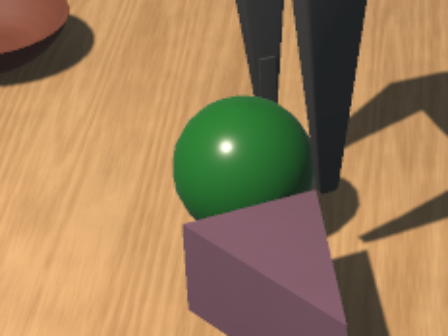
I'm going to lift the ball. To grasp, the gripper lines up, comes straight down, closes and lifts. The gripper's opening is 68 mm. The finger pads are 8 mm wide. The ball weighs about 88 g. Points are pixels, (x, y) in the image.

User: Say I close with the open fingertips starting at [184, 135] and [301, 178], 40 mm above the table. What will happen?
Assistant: It's held firmly, and lifts cleanly.
